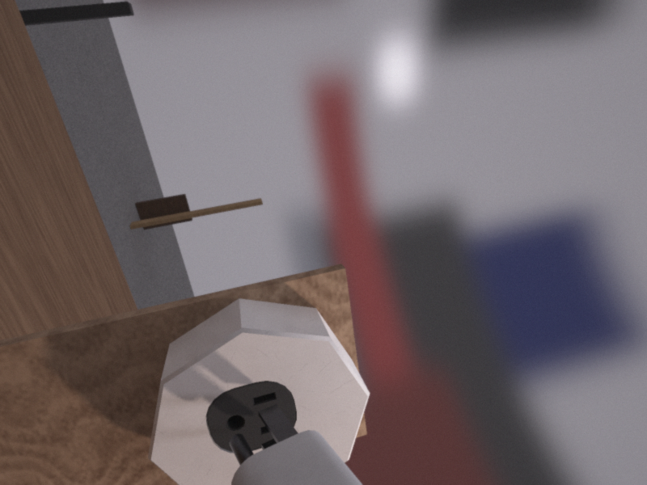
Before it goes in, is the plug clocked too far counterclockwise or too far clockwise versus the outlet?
clockwise

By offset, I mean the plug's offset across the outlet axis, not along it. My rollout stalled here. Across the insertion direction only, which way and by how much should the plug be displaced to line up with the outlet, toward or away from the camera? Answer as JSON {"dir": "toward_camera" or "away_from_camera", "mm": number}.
{"dir": "away_from_camera", "mm": 1.1}

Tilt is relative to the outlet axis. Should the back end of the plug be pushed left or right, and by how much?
Left, 18°

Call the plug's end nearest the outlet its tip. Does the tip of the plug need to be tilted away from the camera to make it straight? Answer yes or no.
no

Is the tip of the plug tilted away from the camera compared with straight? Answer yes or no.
yes

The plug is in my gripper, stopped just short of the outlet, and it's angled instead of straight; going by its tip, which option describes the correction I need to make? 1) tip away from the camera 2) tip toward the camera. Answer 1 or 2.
2
